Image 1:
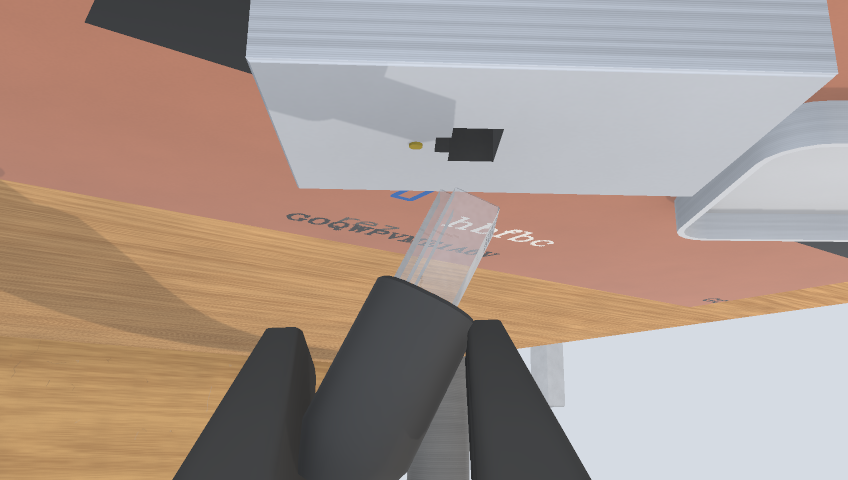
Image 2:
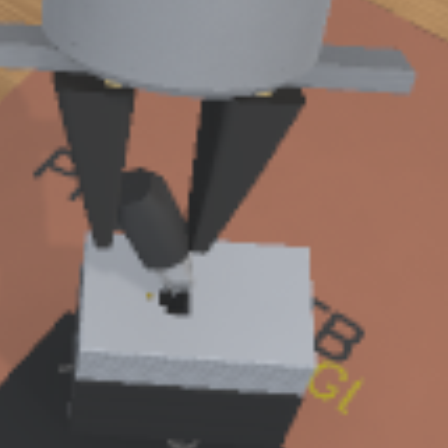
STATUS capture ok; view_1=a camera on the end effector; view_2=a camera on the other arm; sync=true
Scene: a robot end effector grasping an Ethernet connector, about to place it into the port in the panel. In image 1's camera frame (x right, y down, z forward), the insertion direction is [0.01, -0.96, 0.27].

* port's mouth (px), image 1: (474,145)
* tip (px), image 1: (475,210)
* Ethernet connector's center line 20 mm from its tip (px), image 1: (411,337)
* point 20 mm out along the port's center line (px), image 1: (475,279)
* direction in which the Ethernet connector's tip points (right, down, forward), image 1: [0.45, -0.85, 0.26]
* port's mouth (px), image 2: (177,298)
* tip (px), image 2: (182,276)
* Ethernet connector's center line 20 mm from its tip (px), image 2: (159,235)
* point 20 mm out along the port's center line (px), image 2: (187,257)
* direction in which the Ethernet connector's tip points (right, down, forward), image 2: [0.40, 0.47, 0.79]
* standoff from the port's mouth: 10.2 mm
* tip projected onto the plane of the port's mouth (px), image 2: (177,296)
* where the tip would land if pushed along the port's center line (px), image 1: (475,143)
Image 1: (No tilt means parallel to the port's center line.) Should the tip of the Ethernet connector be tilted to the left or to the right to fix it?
The tip should be tilted to the left.
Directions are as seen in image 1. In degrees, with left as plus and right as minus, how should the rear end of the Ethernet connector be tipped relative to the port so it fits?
-26°
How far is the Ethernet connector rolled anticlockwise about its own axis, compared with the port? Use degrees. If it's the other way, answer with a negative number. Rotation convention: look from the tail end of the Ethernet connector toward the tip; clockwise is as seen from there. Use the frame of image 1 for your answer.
+3
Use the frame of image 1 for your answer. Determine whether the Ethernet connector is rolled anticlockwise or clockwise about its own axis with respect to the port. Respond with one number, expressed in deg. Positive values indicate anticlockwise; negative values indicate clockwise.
+3
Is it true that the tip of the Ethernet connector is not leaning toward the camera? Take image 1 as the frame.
Yes
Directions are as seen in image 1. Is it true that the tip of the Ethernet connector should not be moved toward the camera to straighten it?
No
